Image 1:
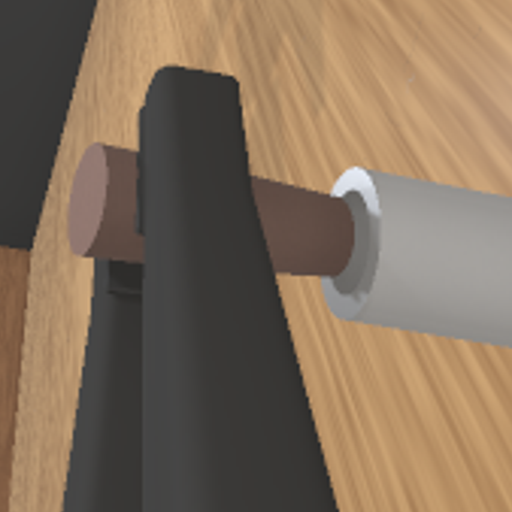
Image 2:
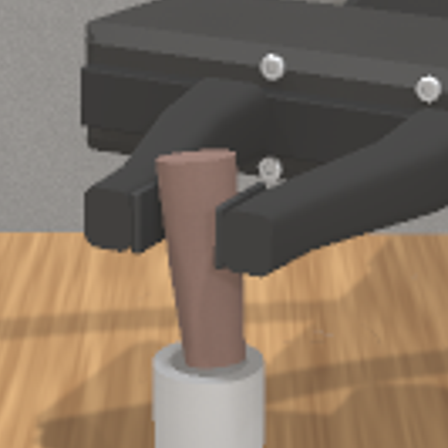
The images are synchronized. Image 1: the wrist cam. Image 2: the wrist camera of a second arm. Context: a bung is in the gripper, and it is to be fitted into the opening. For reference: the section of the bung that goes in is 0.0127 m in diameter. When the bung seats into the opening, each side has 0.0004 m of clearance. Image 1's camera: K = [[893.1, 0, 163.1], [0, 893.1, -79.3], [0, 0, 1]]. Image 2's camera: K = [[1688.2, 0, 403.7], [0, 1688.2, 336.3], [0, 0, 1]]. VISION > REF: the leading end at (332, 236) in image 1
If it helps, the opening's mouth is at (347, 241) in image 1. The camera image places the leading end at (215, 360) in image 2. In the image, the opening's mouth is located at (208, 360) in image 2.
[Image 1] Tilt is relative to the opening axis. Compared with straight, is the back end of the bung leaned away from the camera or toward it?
Toward the camera
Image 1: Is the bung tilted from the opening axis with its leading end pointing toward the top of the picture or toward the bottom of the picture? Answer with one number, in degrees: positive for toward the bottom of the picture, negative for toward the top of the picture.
-1
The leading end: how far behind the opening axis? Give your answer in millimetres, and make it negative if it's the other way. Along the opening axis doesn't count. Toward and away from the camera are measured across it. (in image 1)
2.7
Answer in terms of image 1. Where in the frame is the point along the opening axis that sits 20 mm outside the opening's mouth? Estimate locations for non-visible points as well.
(204, 215)
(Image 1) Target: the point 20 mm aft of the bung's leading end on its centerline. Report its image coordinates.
(200, 215)
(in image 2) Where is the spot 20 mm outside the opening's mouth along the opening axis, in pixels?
(207, 253)
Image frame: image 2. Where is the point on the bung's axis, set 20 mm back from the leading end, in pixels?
(204, 247)
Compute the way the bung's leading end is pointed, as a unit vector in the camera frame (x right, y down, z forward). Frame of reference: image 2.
[0.06, 0.97, 0.25]
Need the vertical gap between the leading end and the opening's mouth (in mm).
1.2
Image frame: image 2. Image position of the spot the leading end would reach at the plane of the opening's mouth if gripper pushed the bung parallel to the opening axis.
(215, 366)
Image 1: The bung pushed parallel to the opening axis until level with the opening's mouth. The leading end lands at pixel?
(340, 237)
